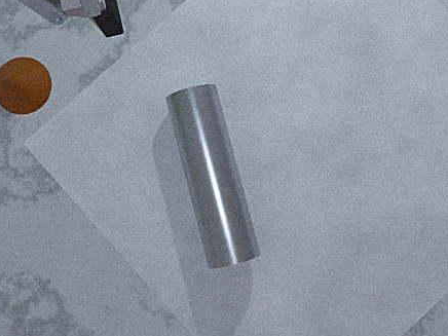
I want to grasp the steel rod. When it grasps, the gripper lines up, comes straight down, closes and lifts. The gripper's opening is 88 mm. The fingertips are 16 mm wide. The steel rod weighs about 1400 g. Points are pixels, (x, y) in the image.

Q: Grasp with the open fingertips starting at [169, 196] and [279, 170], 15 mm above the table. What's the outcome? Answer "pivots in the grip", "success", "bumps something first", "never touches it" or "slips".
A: success
